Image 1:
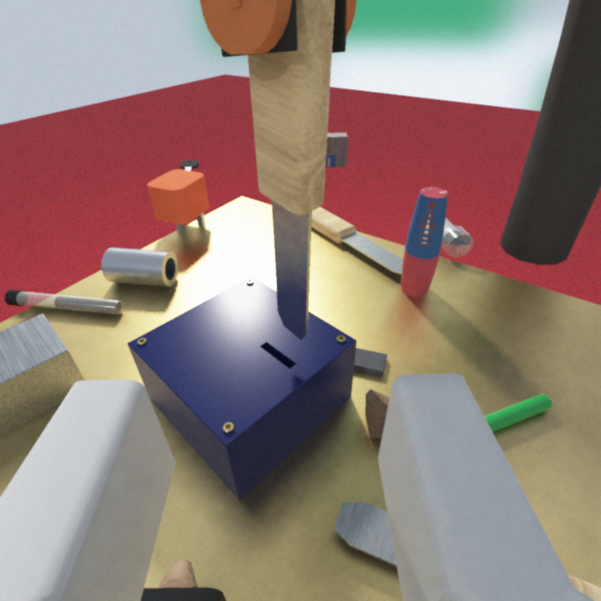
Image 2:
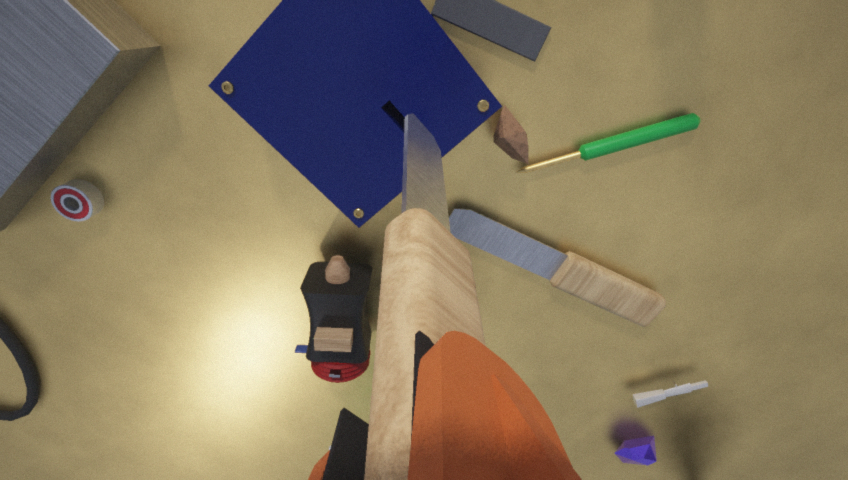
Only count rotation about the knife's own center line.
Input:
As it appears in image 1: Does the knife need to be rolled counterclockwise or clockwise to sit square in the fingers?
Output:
counterclockwise
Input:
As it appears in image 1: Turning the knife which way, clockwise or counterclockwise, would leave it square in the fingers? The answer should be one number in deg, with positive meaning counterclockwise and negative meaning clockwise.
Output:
7
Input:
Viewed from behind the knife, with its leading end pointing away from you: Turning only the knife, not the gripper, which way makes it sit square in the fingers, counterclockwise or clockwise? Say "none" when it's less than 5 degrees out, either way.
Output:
counterclockwise
